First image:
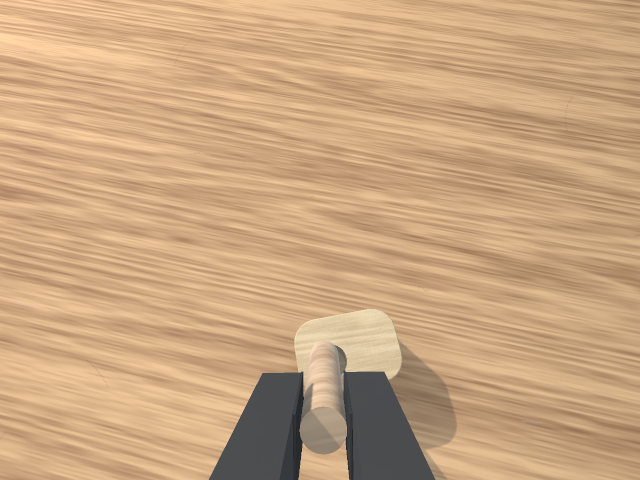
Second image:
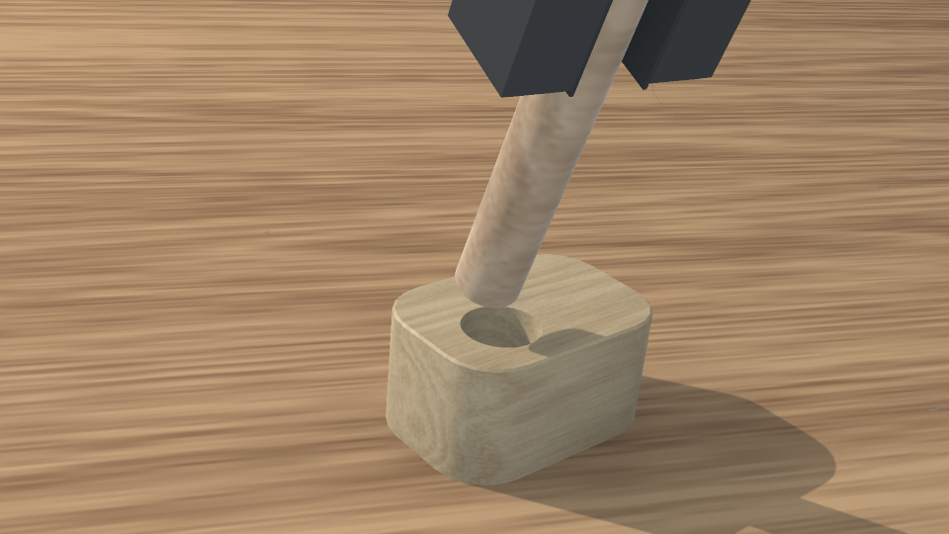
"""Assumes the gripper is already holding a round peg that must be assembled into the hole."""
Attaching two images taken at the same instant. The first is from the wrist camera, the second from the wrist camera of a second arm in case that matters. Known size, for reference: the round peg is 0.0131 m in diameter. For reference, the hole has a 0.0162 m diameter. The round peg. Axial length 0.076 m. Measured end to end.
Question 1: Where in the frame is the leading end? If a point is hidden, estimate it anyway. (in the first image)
(324, 354)

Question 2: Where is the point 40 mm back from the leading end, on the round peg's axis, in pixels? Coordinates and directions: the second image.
(550, 126)

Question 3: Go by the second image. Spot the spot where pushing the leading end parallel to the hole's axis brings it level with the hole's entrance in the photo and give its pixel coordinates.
(483, 323)

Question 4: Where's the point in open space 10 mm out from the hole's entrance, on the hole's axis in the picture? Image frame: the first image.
(330, 359)

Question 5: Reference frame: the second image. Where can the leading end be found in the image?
(487, 281)

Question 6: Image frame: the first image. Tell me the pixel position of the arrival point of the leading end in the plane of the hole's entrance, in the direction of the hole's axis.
(324, 357)

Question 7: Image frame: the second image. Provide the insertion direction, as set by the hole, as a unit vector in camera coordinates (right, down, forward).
[-0.08, 0.89, 0.45]

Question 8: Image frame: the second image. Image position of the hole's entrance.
(501, 326)

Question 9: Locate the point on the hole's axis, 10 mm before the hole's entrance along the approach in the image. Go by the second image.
(506, 281)

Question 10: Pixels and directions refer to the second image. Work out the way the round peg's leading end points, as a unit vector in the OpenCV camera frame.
[-0.26, 0.66, 0.70]

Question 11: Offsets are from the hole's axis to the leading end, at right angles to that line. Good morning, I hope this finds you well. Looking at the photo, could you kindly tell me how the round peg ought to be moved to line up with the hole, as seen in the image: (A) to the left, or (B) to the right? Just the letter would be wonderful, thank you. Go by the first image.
B

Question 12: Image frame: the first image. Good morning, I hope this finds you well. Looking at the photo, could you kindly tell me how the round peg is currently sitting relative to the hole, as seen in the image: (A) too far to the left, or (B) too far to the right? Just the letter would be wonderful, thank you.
A

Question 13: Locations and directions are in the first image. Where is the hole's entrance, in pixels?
(330, 361)

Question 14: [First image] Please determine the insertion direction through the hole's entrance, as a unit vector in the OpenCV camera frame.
[0.01, 0.38, 0.92]

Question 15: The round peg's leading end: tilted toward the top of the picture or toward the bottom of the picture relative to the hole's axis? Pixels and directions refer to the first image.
up

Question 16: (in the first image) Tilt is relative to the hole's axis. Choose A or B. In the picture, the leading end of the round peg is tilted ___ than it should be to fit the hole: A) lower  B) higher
B

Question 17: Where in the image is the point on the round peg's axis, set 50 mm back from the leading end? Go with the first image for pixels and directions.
(323, 394)

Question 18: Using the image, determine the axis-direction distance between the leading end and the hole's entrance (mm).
9 mm

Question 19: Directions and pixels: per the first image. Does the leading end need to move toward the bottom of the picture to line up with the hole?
yes

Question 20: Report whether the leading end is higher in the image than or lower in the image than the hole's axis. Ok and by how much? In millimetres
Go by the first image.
higher, 2 mm
